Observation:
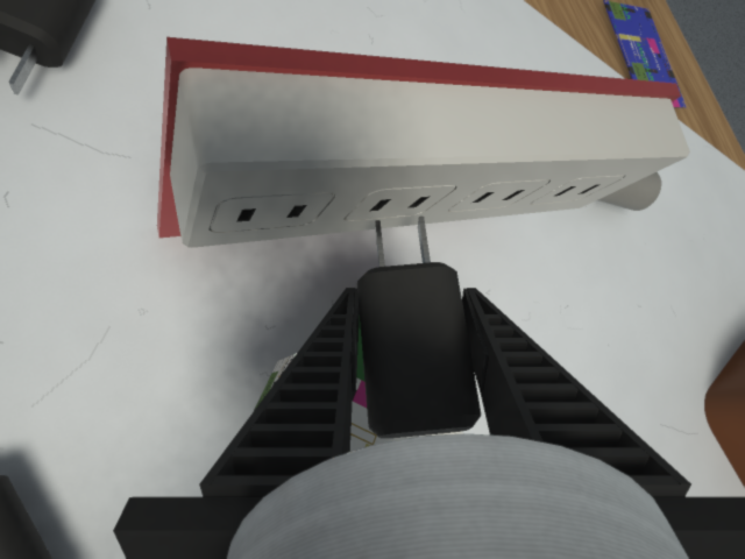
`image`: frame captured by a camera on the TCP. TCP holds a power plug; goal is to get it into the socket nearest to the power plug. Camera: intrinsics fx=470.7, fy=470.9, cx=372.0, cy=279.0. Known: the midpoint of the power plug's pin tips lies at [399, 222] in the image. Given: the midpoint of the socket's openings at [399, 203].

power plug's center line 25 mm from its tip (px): [408, 302]
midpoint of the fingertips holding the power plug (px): [410, 303]
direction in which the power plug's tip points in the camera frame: [-0.09, -0.92, 0.38]
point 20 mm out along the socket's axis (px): [417, 271]
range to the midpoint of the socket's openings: 13.5 cm
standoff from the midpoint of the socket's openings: 3.4 mm
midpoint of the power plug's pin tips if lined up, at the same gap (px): [402, 215]
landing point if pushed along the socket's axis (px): [396, 212]
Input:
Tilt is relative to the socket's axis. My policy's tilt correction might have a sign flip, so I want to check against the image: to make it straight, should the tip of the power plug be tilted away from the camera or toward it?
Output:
The tip should be tilted toward the camera.
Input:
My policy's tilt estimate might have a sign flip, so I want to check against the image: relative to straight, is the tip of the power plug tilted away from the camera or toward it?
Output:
The tip is tilted away from the camera.
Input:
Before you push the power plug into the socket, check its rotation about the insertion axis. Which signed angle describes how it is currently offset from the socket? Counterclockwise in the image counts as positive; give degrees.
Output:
+25°
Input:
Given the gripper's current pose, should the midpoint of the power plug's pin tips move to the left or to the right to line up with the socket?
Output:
right
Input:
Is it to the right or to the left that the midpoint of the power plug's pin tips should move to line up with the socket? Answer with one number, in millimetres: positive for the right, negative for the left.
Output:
+1.6
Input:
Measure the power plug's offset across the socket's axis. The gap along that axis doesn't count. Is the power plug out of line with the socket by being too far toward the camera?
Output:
No
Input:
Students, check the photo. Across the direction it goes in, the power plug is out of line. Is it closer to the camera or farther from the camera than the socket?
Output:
Farther
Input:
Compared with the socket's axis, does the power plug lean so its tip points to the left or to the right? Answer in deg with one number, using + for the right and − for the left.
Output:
+7
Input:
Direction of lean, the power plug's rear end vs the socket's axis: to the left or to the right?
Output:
left
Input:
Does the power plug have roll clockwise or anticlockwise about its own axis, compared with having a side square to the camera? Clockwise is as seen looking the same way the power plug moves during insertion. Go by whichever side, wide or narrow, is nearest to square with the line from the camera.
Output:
clockwise
